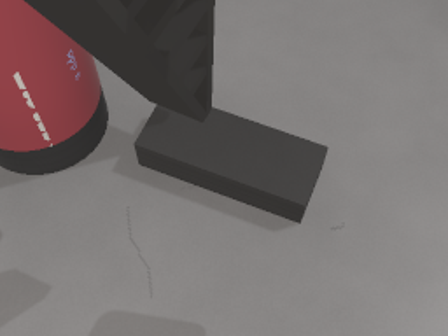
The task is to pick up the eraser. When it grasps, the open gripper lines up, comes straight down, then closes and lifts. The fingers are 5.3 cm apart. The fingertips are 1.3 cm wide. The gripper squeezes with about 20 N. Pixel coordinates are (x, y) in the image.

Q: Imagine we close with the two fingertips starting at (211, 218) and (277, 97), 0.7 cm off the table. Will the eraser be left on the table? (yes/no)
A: no
